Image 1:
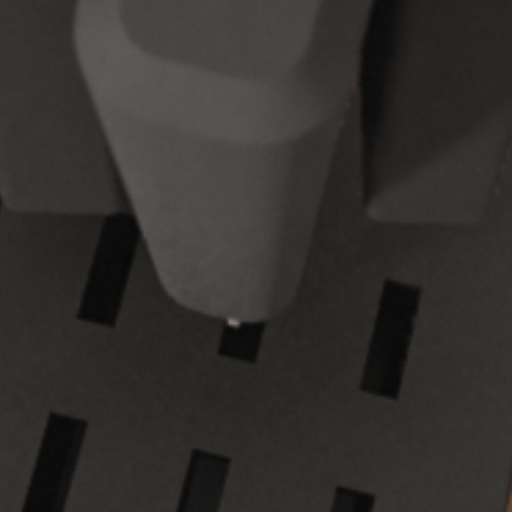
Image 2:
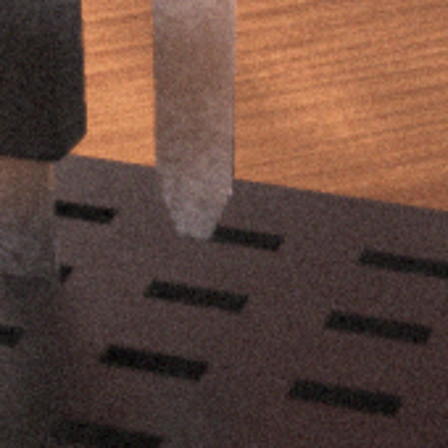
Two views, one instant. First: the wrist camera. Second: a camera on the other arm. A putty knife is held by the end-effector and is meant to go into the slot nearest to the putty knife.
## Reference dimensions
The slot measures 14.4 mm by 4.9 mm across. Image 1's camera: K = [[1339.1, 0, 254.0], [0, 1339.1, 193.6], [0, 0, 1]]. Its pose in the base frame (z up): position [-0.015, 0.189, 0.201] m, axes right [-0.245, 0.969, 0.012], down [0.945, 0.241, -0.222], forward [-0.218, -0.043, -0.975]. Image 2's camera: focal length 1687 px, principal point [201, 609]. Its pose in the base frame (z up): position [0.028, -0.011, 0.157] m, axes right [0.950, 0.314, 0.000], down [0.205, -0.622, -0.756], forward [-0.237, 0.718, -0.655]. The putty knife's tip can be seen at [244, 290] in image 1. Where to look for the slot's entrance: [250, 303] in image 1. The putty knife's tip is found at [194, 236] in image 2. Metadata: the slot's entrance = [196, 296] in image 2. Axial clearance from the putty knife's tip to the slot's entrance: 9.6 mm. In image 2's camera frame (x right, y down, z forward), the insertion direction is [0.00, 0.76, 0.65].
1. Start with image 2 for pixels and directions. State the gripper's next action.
It's lined up and straight, so slide it straight in.

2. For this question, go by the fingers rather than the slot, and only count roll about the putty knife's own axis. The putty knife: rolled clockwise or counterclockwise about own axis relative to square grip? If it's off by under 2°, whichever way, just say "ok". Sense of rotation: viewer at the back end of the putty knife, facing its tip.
clockwise

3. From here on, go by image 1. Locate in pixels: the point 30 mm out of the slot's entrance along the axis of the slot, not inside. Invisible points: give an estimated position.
[253, 261]

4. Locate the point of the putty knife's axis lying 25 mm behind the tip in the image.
[245, 252]

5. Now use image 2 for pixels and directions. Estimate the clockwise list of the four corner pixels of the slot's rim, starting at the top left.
[153, 279], [250, 296], [239, 313], [141, 296]

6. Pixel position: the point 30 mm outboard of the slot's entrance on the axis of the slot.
[195, 90]

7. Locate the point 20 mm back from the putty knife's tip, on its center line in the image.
[194, 95]

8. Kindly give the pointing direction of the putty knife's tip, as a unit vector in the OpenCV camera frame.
[0.00, 0.75, 0.66]

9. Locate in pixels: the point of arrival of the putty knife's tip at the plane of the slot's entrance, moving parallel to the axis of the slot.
[194, 298]

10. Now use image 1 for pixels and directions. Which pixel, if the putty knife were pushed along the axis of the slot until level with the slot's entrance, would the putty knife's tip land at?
[244, 302]
